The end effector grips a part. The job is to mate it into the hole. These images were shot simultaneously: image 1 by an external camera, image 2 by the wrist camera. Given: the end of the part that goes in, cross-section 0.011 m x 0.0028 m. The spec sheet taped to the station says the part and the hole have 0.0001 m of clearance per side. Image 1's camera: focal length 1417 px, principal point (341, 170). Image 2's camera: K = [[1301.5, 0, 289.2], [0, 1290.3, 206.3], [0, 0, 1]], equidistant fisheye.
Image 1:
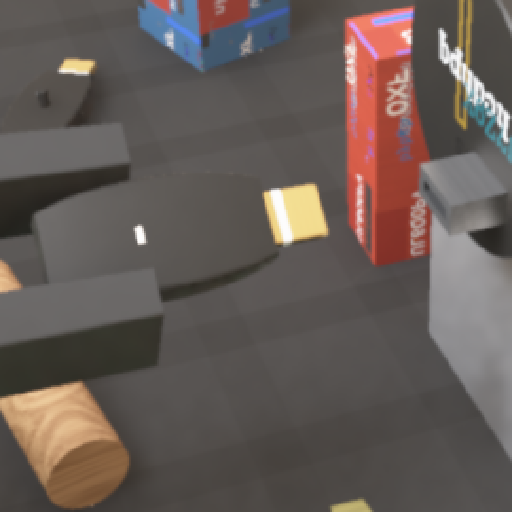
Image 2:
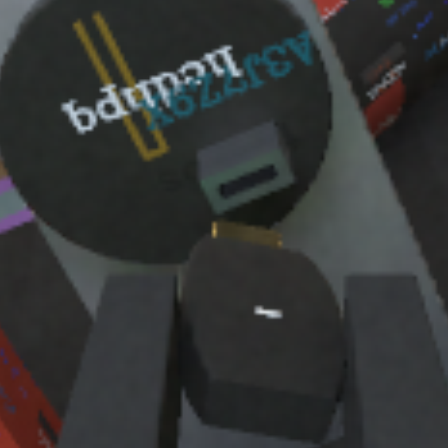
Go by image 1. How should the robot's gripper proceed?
Tilt the part's back end 3° down in the image and 4° away from the camera, pivoting on its leading end. Twist it 37° counterclockwise, as seen from its back end. Shift the part 3 mm down in the image and 2 mm away from the camera. Then guide it straight in.
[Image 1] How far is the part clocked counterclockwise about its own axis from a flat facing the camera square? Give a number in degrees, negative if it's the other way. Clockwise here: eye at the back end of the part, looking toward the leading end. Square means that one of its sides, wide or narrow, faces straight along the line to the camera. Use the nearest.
16
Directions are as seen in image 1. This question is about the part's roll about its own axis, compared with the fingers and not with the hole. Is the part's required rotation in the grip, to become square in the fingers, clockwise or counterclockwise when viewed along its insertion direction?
Counterclockwise
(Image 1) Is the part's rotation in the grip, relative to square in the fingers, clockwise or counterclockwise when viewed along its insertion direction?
Clockwise
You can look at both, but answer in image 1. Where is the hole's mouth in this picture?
(434, 200)
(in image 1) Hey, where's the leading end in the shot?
(319, 210)
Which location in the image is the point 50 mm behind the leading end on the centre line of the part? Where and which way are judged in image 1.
(71, 254)
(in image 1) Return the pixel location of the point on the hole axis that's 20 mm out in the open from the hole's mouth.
(344, 221)
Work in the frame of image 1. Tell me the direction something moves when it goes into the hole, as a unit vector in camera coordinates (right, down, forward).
[0.94, -0.21, 0.28]
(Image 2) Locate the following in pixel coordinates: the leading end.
(246, 232)
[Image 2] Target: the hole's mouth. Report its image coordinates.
(247, 181)
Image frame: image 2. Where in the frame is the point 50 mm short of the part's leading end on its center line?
(265, 389)
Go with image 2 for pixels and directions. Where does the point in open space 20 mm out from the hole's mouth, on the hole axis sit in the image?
(255, 235)
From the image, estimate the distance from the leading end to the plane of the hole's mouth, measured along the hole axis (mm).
25 mm
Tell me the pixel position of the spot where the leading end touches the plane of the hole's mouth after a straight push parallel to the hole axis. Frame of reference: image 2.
(237, 165)
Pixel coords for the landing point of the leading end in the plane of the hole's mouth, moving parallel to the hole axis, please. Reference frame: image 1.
(434, 184)
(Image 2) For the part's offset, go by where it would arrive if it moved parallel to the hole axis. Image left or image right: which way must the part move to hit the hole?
Image right
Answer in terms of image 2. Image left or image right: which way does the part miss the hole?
Image left
